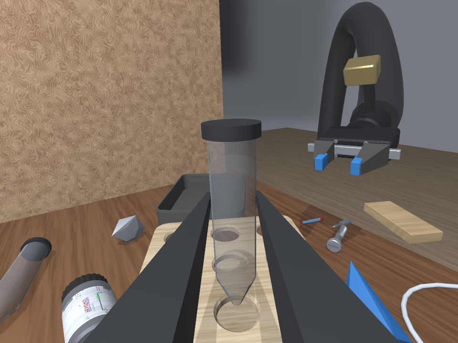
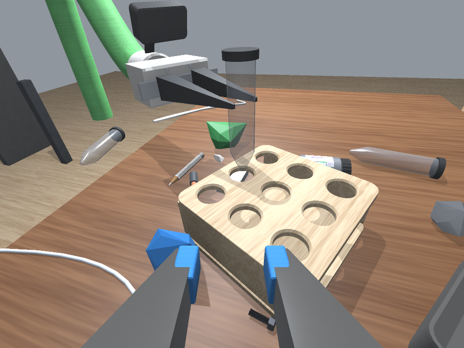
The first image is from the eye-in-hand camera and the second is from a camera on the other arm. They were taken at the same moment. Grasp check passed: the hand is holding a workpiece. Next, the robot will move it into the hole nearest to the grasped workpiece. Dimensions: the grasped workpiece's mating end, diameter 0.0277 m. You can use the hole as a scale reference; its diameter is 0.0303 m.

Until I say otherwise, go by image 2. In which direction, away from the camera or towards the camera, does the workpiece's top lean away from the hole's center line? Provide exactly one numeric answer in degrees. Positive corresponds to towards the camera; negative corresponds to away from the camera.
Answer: 0
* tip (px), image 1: (236,301)
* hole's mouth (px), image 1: (237,309)
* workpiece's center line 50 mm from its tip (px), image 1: (234,242)
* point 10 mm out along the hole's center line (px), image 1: (236,299)
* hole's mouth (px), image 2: (241,173)
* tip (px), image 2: (242,169)
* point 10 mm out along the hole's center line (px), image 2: (241,166)
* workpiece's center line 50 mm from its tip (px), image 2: (241,130)
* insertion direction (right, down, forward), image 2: [0.04, 0.82, 0.57]
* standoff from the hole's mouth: 6 mm
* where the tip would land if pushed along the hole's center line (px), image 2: (242,173)
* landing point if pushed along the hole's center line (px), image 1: (236,308)
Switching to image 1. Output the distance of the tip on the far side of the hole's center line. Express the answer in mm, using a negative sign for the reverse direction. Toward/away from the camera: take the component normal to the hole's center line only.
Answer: 1
